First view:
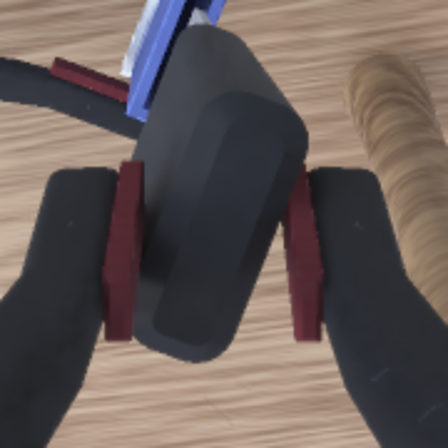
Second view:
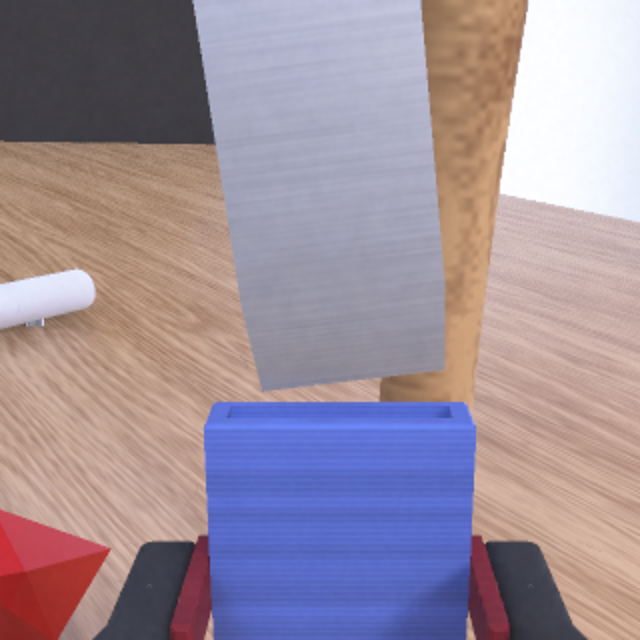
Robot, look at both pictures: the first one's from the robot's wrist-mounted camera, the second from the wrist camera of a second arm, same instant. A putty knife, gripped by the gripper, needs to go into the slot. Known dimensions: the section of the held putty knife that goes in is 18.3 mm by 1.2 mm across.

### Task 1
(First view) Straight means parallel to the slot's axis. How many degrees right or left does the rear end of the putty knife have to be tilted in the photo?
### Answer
2° left.

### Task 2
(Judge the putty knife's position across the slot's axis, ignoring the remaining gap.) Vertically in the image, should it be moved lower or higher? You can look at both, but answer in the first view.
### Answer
Higher

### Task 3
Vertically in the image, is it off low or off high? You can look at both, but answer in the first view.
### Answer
Low

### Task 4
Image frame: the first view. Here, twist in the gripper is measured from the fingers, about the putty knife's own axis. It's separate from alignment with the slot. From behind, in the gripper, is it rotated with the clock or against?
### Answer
with

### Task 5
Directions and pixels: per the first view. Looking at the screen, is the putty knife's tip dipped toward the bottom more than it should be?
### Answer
Yes
